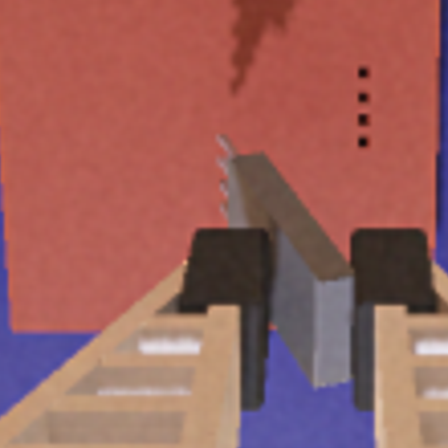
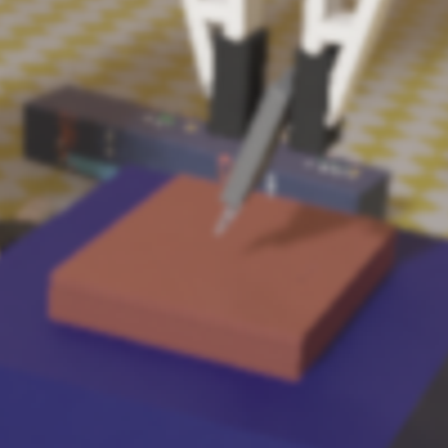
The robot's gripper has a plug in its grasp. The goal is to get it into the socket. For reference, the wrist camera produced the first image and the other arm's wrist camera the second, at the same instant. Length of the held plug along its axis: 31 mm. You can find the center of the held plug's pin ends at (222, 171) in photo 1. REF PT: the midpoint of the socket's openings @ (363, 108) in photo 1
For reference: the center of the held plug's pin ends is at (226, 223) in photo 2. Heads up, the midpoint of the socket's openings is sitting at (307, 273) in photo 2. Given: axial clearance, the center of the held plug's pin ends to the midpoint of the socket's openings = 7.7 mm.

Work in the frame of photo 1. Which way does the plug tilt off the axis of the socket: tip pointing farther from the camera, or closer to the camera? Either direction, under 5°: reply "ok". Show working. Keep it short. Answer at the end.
Tip at (222, 171)
30 mm back along its center line: (329, 323)
If it were straight, that would be at (209, 288)
The difference has a component of 47.0 px farther from the camera
At about 10.72 px/mm, that's 47.0 / 10.72 = 4.4 mm
Its rear end leans asin(4.4 / 30) = 8° that way, so its tip points closer to the camera
Final answer: closer

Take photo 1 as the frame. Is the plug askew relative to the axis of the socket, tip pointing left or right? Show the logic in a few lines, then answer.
Tip at (222, 171)
30 mm back along its center line: (329, 323)
If it were straight, that would be at (209, 288)
The difference has a component of 118.5 px right
At about 11.7 px/mm, that's 118.5 / 11.7 = 10.1 mm
Its rear end leans asin(10.1 / 30) = 20° that way, so its tip points left
Final answer: left

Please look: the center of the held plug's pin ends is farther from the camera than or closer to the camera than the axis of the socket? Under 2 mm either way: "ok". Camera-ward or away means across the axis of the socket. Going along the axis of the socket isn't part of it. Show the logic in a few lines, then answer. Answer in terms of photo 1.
Photo 1: tip at (222, 171), socket at (363, 108)
Photo 2: tip at (226, 223), socket at (307, 273)
Let g be the gap along the axis, d the offset away from photo 1's camera, and s the offset to the right in photo 1
s ≈ -14.8 mm
In photo 1 it looks 4.1 mm out along the axis: 0.3 g + 0.94 d + 0.14 s = 4.1
In photo 2 it looks 7.1 mm out along the axis: 0.92 g - 0.38 d - 0.11 s = 7.1
Solving: g = 7.7 mm, d = 4.1 mm
Final answer: farther

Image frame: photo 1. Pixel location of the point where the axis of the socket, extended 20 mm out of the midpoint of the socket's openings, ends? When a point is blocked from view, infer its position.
(373, 170)

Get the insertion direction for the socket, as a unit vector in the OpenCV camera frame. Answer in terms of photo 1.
[-0.02, -0.33, 0.95]

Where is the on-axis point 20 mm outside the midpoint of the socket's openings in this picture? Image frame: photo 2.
(319, 167)

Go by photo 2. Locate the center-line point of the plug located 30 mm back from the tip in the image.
(287, 86)

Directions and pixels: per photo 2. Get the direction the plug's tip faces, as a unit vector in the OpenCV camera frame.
[-0.38, 0.62, 0.69]

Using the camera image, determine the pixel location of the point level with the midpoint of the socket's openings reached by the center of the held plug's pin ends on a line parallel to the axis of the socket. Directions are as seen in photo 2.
(223, 263)

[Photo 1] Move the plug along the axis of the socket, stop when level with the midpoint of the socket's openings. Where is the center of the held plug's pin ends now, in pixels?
(225, 147)

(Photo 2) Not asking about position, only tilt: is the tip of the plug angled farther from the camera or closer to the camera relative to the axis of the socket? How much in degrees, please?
farther, 15°

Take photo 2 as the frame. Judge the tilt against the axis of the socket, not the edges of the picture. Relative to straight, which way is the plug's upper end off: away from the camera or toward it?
Its upper end is off toward the camera.
